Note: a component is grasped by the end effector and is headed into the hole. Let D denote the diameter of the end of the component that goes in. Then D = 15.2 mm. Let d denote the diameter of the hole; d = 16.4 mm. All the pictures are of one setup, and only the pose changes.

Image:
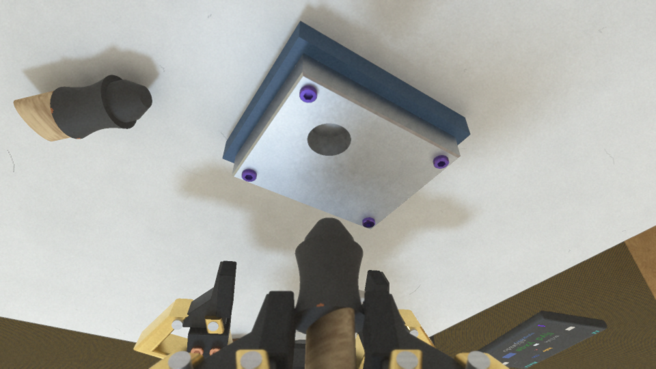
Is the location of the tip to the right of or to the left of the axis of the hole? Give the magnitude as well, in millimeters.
0 mm
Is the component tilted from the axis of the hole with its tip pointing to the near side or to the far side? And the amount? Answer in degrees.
0°
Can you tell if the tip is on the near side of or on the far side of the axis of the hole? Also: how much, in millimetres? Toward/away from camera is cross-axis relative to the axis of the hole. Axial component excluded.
0 mm

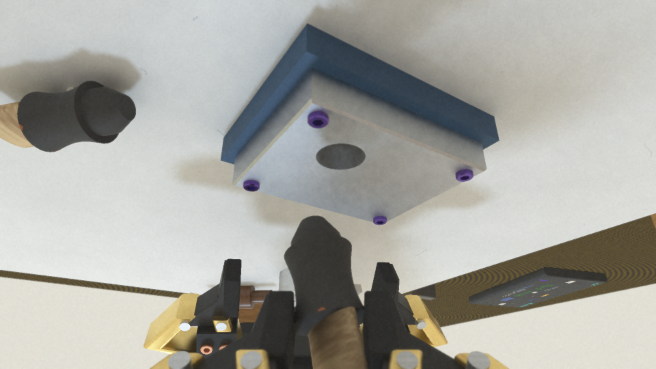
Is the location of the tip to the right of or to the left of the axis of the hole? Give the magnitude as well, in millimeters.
Left, 9 mm
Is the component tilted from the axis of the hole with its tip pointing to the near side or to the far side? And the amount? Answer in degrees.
Far side, 10°
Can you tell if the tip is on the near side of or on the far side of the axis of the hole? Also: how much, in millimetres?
Far side, 2 mm

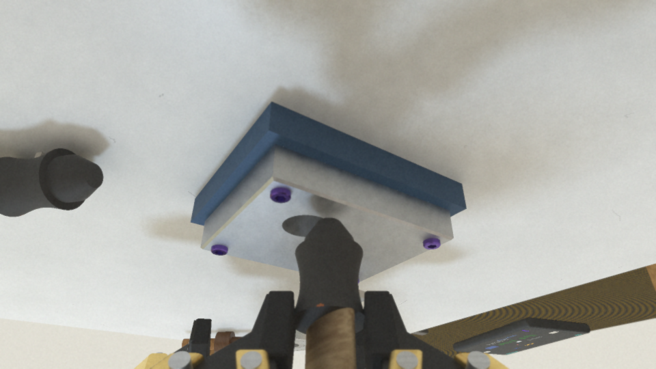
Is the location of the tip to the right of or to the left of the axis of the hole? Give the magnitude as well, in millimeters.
Right, 7 mm
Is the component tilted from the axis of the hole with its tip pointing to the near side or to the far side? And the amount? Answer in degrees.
Far side, 9°
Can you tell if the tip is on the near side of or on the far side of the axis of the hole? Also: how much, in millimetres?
Near side, 7 mm

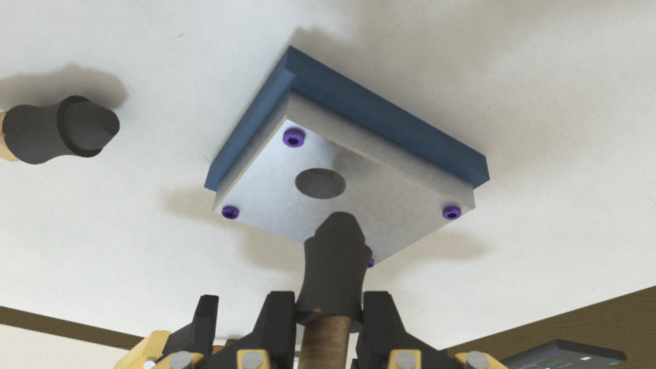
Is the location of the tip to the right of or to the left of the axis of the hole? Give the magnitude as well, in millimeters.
Right, 8 mm
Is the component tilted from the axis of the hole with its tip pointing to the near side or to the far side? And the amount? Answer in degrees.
Near side, 5°
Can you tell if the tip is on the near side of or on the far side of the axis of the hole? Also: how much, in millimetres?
Far side, 1 mm

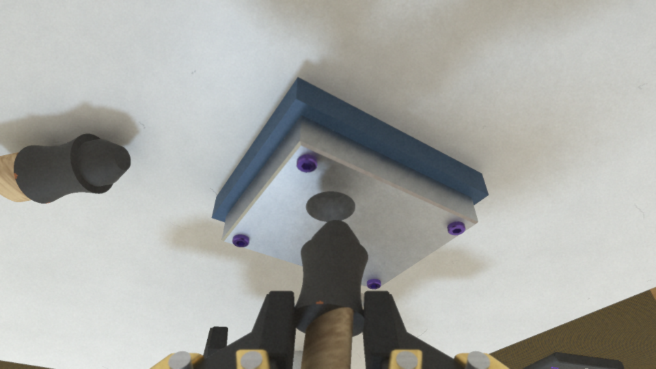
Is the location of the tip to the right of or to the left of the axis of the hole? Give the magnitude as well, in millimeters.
Right, 2 mm
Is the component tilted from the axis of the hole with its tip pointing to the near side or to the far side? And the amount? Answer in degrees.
Far side, 3°
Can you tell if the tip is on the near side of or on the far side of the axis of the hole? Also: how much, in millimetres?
0 mm

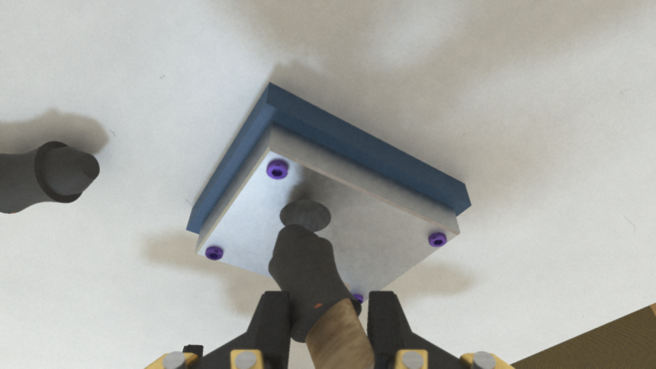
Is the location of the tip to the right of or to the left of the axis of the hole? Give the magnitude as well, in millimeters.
Left, 4 mm
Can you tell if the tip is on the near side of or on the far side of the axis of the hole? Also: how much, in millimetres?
Far side, 2 mm

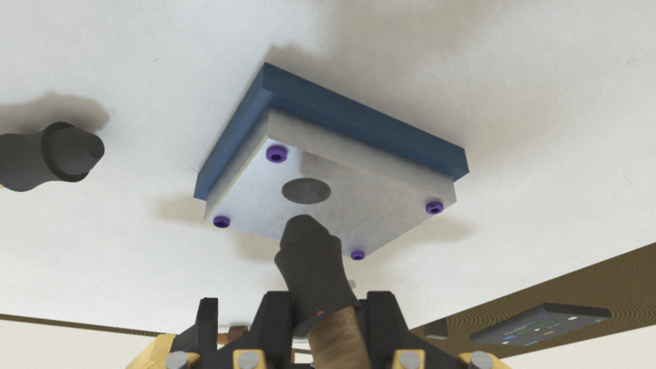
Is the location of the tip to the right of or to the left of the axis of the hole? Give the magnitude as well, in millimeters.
Left, 2 mm
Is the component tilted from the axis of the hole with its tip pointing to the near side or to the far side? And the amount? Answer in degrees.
Far side, 1°
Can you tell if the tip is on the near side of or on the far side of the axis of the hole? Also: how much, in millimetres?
Near side, 4 mm

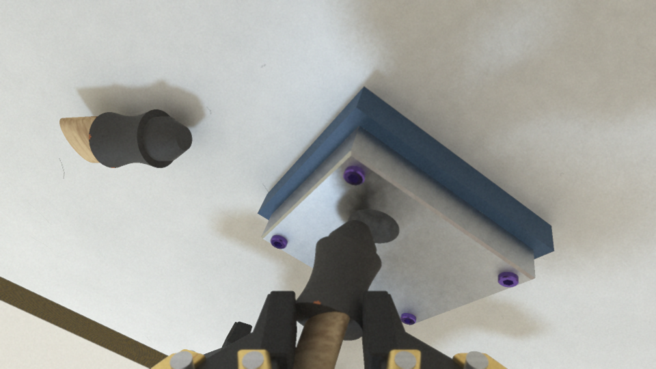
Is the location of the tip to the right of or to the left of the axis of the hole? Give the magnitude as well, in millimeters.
Left, 5 mm
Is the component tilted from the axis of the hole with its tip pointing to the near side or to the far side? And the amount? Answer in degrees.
Near side, 3°
